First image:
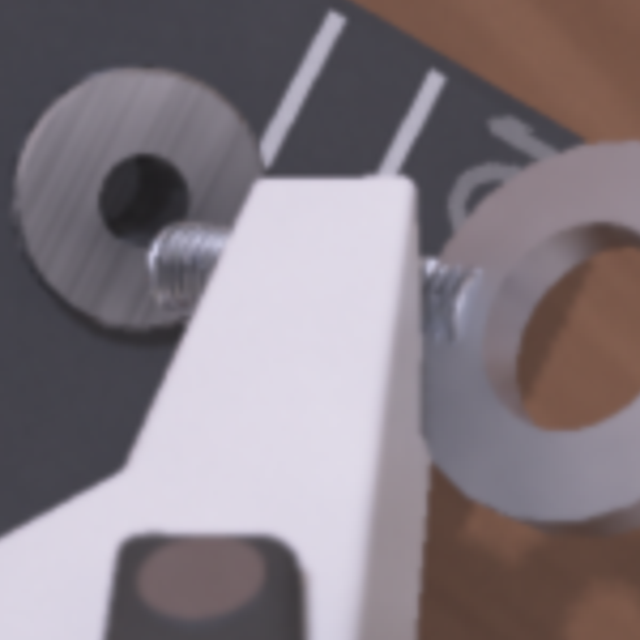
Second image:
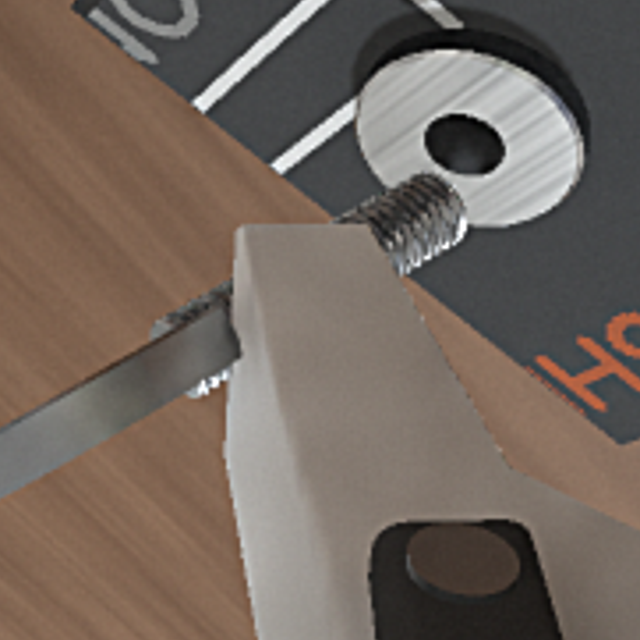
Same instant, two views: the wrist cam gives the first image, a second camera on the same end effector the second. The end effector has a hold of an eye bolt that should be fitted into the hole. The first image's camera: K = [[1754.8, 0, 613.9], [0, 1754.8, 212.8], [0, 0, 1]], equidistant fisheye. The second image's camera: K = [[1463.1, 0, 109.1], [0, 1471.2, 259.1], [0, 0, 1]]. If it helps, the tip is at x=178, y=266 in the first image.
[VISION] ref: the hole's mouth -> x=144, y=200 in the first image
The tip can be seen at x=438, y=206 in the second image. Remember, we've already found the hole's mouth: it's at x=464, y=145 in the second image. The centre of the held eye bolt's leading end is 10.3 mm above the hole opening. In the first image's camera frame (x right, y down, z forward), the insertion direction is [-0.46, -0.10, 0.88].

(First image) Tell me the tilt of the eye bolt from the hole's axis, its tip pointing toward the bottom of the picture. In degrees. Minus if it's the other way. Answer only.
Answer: -2
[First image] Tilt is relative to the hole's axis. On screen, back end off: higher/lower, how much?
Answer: Lower, 2°
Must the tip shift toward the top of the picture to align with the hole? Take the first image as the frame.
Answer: Yes
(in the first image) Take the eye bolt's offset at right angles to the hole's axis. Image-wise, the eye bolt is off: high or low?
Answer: Low
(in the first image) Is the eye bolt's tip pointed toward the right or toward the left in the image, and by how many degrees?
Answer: Toward the left, 30°
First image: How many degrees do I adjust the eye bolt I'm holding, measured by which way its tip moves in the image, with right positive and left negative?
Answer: 30°
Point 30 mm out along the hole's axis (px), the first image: x=259, y=251
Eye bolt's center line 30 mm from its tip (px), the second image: x=114, y=395
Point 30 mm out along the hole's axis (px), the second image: x=352, y=438
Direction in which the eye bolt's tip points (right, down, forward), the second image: [0.80, -0.42, 0.43]
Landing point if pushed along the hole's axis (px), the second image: x=473, y=115
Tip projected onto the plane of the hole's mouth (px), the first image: x=145, y=247
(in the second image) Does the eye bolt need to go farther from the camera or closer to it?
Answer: Farther from the camera, by 3.3 mm.
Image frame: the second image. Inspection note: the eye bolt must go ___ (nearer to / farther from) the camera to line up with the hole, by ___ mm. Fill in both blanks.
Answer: Farther from, 3.3 mm
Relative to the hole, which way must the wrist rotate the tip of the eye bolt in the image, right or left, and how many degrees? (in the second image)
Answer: Left, 30 degrees
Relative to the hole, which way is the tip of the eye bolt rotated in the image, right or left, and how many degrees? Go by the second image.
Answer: Right, 30 degrees
